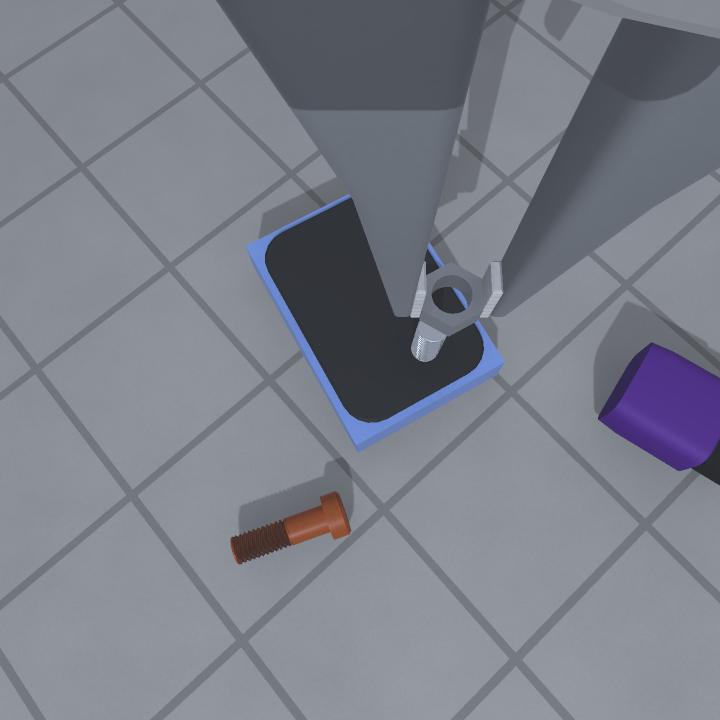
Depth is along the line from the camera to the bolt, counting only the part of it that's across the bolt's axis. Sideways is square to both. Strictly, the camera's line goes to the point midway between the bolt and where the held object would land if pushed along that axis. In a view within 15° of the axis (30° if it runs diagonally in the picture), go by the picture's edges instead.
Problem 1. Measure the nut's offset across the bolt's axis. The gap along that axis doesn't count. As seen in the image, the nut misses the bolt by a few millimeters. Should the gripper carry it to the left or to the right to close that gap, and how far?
To the left, 0.9 mm
